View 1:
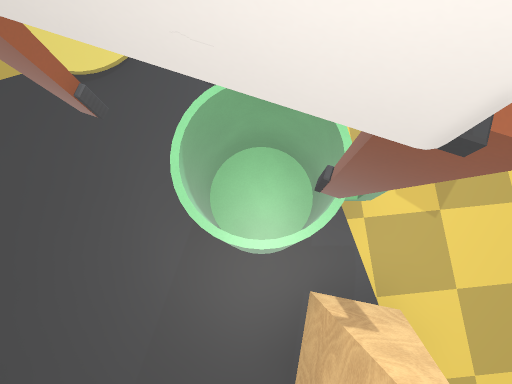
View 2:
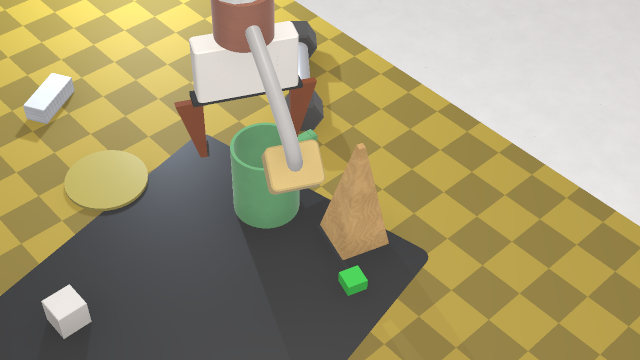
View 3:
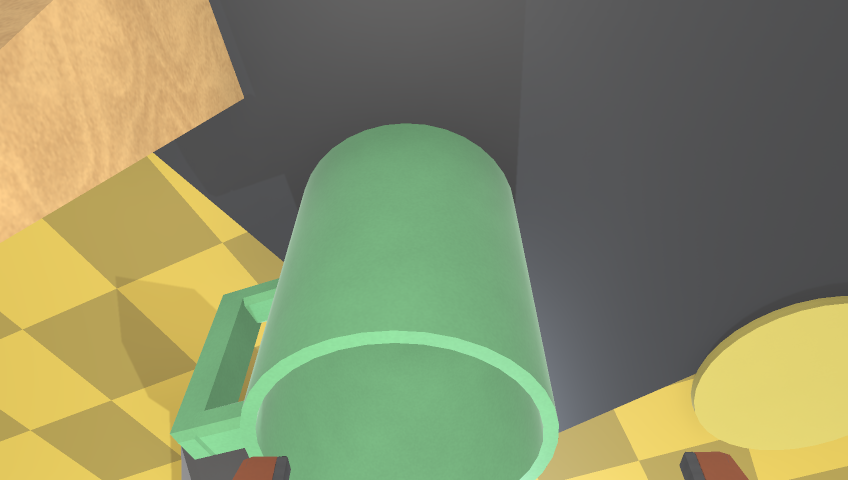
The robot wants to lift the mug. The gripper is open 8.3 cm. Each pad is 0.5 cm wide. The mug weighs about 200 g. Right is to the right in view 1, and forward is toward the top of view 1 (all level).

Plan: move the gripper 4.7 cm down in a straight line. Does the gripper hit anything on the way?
Yes
